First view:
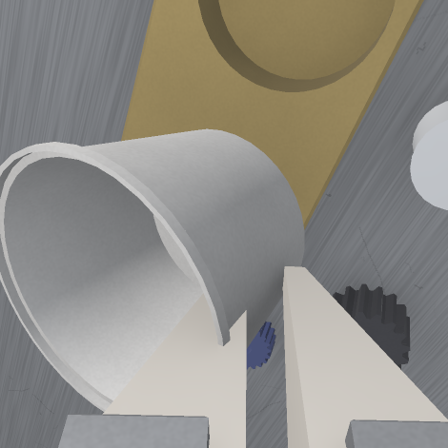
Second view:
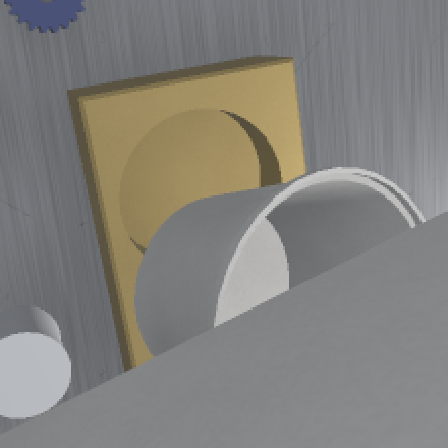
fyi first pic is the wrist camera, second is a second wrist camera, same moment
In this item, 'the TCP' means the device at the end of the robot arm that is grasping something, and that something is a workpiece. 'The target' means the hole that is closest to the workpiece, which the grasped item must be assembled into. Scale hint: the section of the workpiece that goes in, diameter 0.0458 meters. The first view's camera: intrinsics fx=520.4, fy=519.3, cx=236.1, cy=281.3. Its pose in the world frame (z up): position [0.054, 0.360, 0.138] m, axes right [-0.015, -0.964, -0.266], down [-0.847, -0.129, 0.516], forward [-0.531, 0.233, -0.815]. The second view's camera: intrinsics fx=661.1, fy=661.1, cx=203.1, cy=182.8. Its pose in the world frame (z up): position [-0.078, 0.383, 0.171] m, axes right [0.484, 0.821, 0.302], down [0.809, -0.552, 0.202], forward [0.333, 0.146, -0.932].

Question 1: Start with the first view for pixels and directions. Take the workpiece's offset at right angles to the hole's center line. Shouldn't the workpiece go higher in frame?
No
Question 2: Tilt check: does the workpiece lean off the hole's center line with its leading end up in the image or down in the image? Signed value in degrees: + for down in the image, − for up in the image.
0
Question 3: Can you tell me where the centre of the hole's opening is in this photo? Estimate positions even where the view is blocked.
(209, 208)
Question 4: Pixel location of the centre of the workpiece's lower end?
(221, 222)
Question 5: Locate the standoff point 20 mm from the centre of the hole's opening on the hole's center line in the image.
(187, 236)
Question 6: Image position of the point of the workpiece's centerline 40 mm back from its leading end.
(103, 298)
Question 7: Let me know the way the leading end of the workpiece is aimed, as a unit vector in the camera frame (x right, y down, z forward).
[0.55, -0.44, 0.71]
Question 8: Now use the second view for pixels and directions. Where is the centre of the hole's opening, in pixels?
(203, 193)
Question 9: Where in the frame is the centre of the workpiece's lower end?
(218, 288)
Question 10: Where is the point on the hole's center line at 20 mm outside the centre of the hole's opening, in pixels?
(227, 210)
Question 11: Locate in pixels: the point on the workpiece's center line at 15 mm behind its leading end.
(255, 299)
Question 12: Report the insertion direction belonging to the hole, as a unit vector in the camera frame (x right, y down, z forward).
[-0.30, -0.20, 0.93]
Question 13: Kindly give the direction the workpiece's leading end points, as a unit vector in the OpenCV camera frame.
[-0.54, -0.03, 0.84]
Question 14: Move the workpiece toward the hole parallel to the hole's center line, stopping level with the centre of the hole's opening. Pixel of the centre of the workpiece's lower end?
(183, 250)
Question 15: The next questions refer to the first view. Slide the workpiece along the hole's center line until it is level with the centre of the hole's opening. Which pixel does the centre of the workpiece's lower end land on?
(252, 178)
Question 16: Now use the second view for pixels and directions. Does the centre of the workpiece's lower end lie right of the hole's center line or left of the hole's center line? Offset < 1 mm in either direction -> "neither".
left
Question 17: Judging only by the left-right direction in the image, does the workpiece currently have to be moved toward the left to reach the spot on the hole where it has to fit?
No
